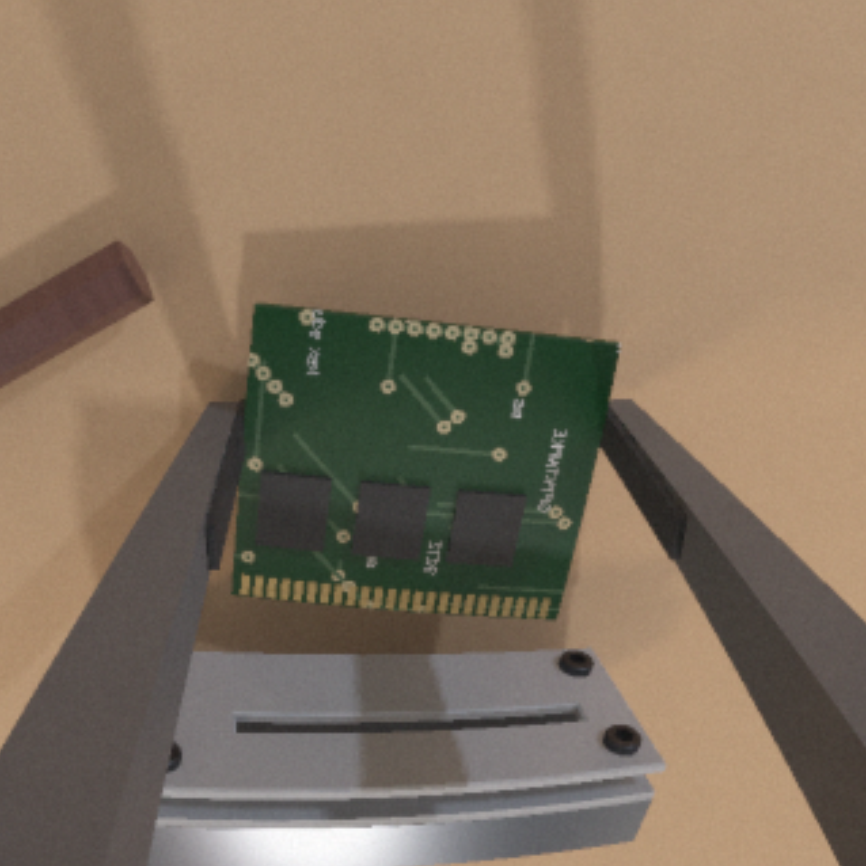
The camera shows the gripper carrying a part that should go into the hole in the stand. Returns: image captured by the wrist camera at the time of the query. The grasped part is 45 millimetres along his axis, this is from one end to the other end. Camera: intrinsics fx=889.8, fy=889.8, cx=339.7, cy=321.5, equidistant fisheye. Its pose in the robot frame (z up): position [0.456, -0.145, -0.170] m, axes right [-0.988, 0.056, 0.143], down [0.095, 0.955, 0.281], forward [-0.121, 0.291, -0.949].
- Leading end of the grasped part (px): [396, 608]
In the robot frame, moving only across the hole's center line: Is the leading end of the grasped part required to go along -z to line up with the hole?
No
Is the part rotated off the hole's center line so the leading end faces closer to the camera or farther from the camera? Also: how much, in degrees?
0 deg
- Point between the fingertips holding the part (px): [423, 416]
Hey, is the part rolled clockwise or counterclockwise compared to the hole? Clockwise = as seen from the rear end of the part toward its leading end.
Clockwise
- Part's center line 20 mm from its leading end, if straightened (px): [417, 493]
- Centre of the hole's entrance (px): [417, 721]
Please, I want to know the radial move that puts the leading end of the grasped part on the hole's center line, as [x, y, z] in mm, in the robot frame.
[-1.7, 0.3, 14.4]
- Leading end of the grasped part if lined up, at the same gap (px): [429, 665]
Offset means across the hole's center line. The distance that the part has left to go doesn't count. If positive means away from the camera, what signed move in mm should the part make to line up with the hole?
-13.1 mm
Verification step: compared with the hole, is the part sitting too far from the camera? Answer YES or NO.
YES
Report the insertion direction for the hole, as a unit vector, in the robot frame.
[0.17, 0.98, 0.00]
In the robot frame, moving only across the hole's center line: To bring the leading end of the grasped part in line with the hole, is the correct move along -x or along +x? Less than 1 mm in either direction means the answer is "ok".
-x
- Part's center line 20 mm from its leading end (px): [416, 493]
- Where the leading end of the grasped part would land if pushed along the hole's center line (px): [387, 662]
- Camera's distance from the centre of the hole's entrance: 13.4 cm
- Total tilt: 0 deg
